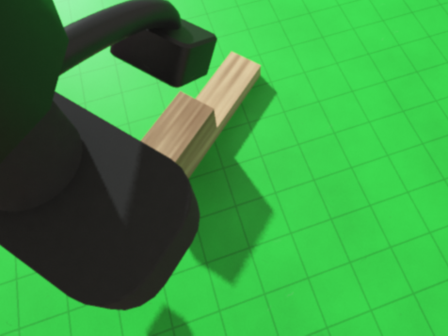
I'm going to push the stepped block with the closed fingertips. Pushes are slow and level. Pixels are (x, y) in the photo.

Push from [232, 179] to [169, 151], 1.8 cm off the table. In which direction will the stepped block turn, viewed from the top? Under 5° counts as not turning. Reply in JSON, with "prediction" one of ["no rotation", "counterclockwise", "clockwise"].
{"prediction": "clockwise"}
